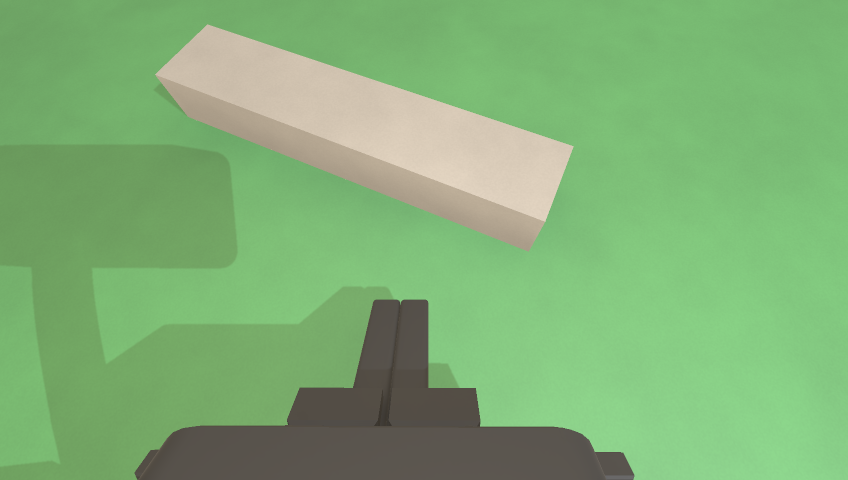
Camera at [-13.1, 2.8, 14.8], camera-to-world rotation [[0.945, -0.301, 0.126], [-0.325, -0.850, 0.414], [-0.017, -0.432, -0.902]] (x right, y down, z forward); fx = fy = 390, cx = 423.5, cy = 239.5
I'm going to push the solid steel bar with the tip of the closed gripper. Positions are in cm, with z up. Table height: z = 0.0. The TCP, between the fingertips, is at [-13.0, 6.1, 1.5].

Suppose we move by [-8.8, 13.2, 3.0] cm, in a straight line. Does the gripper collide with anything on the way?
No.
